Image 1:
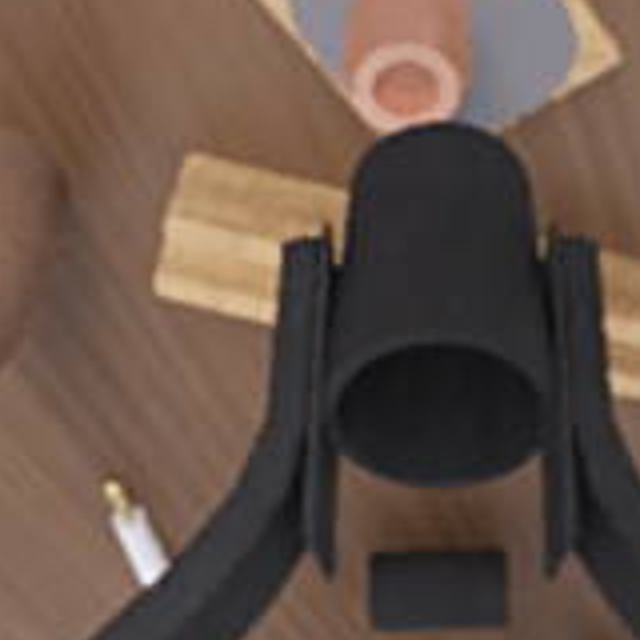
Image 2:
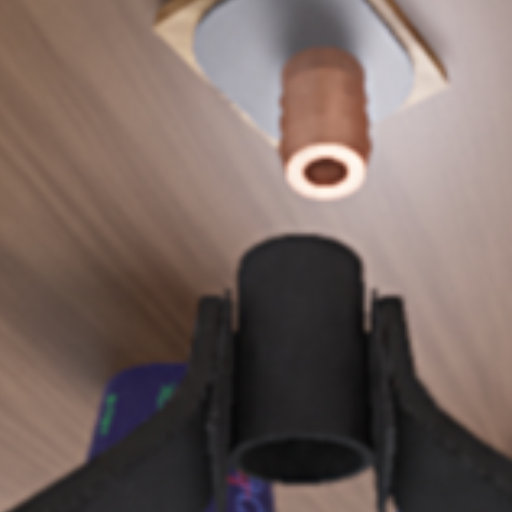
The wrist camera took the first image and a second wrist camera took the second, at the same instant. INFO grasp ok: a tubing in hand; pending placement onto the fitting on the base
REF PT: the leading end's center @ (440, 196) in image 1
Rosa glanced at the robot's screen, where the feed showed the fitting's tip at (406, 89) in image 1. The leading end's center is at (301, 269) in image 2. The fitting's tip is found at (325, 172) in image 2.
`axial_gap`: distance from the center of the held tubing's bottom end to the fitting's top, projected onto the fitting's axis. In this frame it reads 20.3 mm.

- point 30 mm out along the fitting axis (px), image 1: (397, 252)
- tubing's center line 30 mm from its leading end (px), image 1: (439, 409)
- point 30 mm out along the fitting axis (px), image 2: (329, 326)
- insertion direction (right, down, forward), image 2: [0.00, -0.73, 0.68]
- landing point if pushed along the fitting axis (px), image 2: (301, 169)
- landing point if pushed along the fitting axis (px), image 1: (440, 94)

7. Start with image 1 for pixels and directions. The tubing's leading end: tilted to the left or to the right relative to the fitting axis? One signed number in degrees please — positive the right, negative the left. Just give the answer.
0.2

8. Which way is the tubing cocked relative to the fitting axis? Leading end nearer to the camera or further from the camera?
further

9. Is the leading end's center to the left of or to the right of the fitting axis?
right

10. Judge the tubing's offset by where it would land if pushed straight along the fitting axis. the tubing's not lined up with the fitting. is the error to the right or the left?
to the right
